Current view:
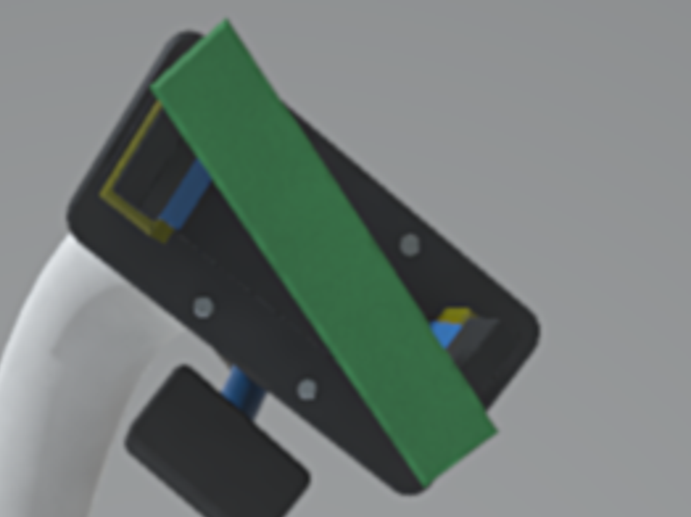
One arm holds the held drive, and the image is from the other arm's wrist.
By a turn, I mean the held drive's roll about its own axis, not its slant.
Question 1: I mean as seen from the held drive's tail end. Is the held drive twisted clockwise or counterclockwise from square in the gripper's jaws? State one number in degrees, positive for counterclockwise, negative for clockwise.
16

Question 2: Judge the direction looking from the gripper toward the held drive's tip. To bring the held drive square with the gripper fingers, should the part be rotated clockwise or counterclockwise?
clockwise

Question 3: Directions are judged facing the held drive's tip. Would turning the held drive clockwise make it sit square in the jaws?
no

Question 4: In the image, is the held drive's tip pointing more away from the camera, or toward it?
toward
